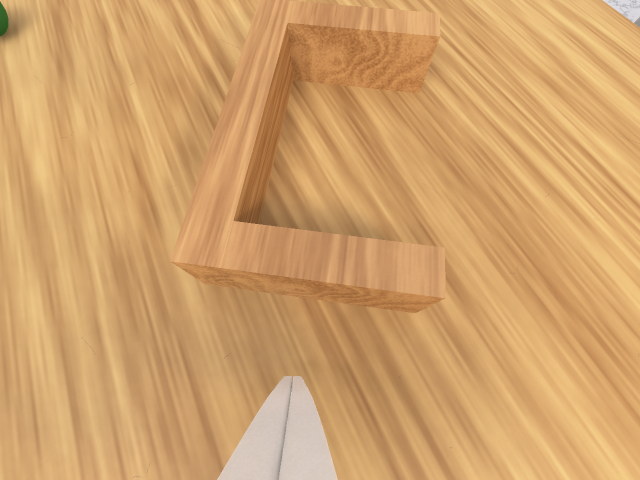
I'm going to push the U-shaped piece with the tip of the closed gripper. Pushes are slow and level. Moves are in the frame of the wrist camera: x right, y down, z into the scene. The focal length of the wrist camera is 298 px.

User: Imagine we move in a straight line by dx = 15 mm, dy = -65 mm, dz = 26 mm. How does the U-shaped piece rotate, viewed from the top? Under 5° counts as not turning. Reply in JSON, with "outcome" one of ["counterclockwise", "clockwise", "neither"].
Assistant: {"outcome": "counterclockwise"}
